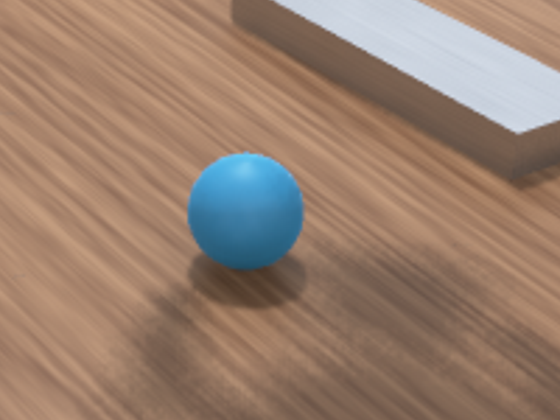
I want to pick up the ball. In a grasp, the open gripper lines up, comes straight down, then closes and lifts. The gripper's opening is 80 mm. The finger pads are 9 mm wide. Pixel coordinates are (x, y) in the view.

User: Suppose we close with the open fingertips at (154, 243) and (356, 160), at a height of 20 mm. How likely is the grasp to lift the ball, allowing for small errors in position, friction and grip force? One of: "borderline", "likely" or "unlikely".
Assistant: likely
